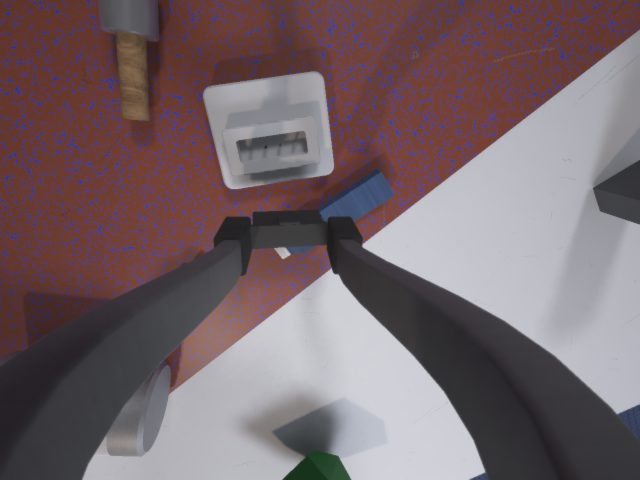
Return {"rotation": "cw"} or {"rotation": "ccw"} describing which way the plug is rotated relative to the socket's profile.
{"rotation": "cw"}
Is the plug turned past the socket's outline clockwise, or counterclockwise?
clockwise
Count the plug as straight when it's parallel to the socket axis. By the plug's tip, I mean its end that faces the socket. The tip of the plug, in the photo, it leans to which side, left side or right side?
left
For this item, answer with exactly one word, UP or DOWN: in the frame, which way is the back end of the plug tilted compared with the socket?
DOWN
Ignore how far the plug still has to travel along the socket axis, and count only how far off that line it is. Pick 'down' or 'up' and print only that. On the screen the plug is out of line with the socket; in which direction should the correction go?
up
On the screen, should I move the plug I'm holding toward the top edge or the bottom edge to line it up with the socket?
top
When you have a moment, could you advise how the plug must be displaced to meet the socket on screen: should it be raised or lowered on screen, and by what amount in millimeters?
Raised, 29.1 mm
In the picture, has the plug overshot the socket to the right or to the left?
It has overshot to the right.
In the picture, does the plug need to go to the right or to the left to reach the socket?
It needs to go to the left.
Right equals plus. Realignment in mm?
-4.0 mm
